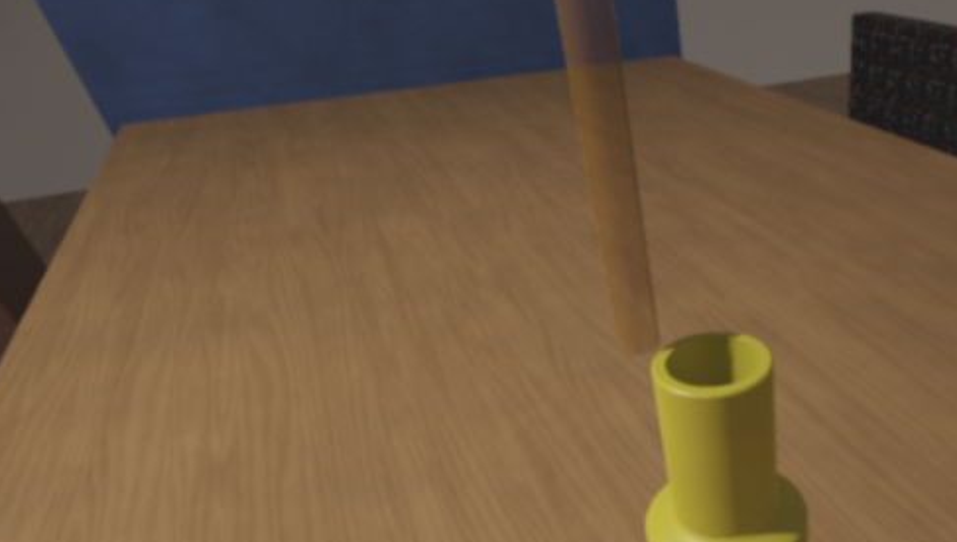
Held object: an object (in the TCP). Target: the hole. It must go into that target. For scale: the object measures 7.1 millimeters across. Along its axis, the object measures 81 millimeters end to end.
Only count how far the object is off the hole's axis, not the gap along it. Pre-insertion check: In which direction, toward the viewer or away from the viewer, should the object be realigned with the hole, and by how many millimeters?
Toward the viewer, 8.0 mm
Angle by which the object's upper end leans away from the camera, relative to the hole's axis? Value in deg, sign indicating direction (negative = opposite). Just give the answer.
0
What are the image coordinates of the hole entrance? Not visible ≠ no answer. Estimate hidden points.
(712, 360)
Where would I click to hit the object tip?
(639, 343)
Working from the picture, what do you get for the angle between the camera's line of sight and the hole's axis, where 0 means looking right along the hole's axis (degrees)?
58°
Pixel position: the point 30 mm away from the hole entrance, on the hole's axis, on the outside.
(695, 175)
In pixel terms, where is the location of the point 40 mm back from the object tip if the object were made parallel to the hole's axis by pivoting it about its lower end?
(597, 87)
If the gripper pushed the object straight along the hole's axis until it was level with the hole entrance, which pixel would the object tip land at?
(639, 344)
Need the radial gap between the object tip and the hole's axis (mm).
14.0 mm
